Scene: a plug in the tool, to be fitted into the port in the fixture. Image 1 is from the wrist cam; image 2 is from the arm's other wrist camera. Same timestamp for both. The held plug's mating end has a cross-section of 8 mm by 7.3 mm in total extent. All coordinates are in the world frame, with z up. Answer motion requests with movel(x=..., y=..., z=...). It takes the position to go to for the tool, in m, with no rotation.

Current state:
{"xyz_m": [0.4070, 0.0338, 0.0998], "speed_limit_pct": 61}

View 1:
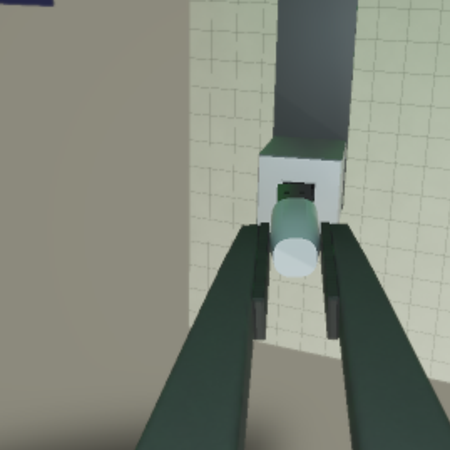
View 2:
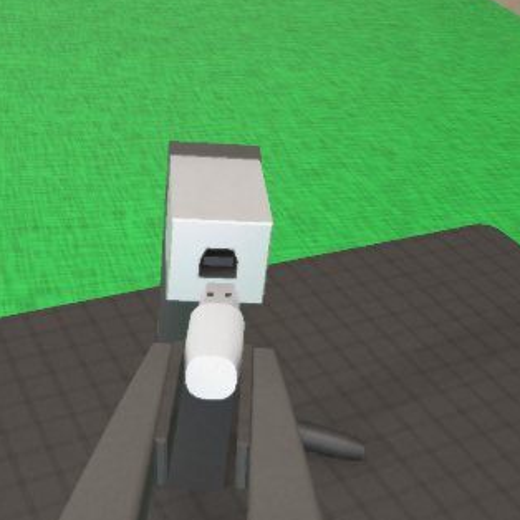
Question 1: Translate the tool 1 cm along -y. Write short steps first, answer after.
Now at [0.4070, 0.0338, 0.0998]
Move by [0.0000, -0.0100, 0.0000]
x: 0.4070 + 0.0000 = 0.4070
y: 0.0338 - 0.0100 = 0.0238
z: 0.0998 + 0.0000 = 0.0998
Answer: movel(x=0.4070, y=0.0238, z=0.0998)

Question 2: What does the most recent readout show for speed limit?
61%
